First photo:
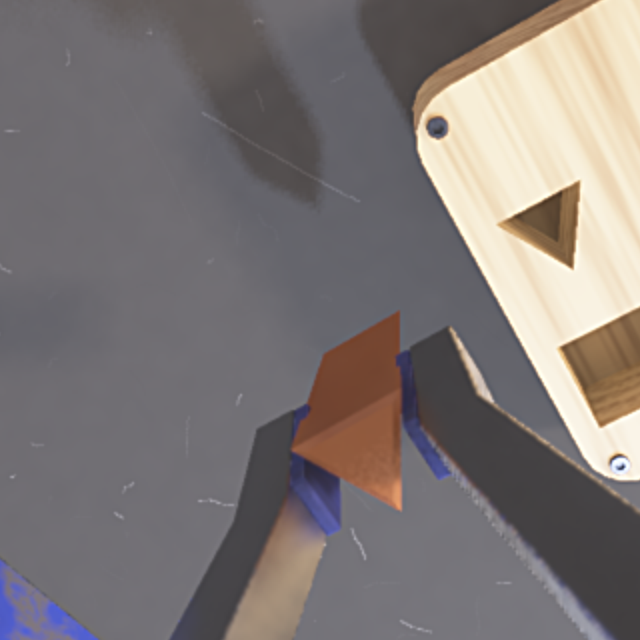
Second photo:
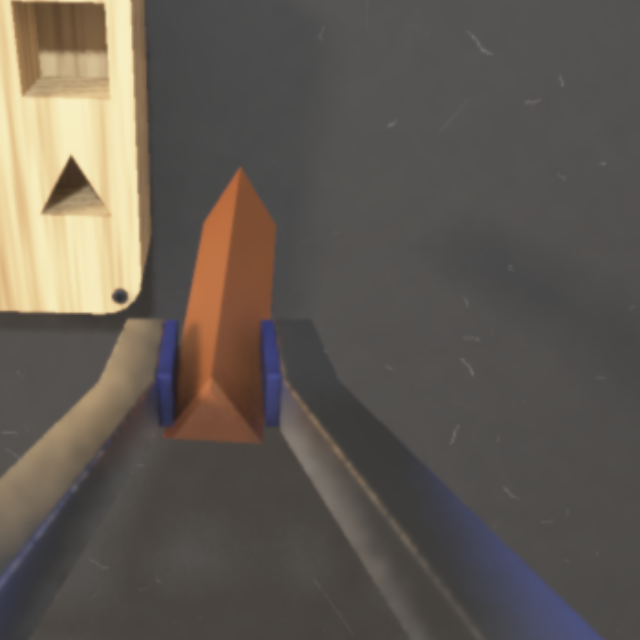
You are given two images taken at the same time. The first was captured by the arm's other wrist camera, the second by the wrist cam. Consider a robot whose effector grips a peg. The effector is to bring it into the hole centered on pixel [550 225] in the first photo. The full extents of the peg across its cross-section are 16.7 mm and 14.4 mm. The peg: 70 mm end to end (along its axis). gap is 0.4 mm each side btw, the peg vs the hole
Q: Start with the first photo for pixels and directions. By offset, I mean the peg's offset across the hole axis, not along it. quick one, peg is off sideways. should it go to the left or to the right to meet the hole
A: to the right

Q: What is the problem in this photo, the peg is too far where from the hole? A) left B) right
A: A
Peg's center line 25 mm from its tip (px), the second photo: x=232, y=265
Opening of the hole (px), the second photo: x=74, y=195
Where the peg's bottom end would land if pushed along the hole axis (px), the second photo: x=239, y=187
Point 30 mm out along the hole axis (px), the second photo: x=50, y=247

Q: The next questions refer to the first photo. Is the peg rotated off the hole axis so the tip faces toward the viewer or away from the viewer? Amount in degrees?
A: 9.7° away

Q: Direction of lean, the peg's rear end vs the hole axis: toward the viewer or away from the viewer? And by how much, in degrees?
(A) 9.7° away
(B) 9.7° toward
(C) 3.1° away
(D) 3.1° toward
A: B
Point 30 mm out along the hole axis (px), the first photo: x=575, y=269
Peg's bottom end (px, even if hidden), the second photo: x=240, y=203
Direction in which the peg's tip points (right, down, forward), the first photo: [0.07, -0.18, 0.98]

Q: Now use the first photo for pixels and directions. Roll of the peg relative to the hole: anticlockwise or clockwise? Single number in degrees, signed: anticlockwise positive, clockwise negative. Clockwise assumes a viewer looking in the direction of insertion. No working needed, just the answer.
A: 1.3
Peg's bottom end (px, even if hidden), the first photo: x=374, y=352

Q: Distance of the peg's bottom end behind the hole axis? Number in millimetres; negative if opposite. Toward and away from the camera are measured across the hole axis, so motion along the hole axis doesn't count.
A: 14

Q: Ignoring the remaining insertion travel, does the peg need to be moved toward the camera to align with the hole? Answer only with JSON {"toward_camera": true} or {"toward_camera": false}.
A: {"toward_camera": true}
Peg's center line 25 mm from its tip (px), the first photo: x=371, y=380
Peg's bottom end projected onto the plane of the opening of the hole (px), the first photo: x=374, y=334

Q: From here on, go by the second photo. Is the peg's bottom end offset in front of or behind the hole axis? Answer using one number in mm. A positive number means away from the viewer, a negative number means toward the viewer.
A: -12

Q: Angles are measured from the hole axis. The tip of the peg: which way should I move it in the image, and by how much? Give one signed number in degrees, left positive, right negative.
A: 1.9°
